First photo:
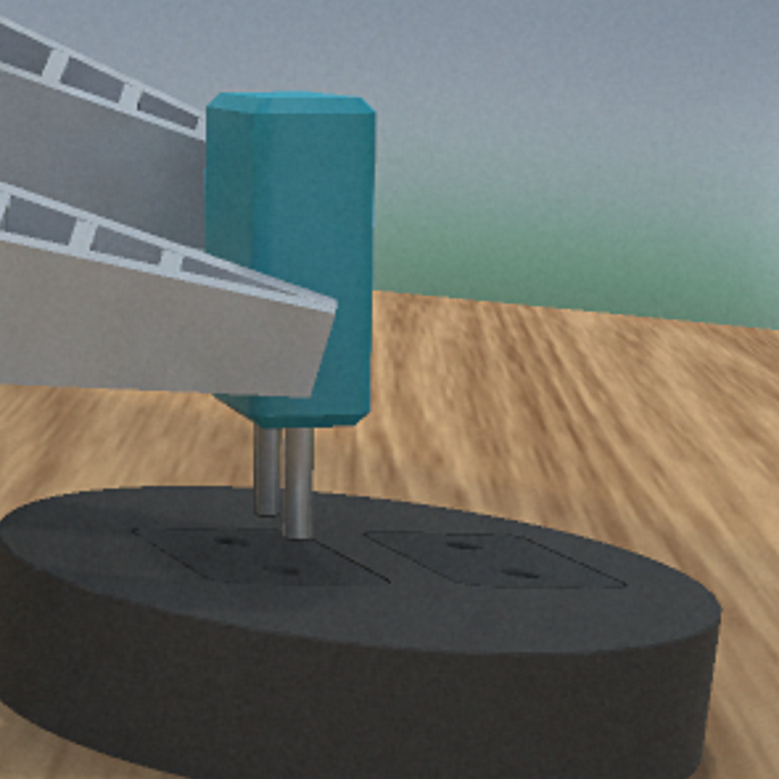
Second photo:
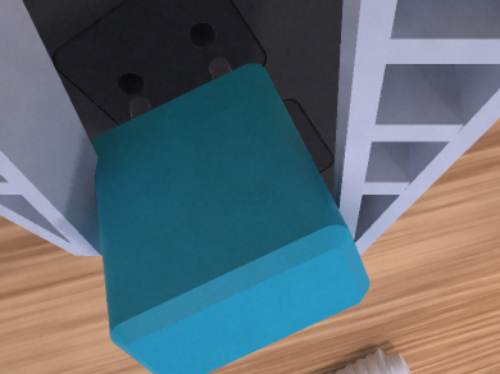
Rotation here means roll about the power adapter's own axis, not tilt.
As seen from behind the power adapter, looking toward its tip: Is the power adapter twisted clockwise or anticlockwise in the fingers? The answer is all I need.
Anticlockwise
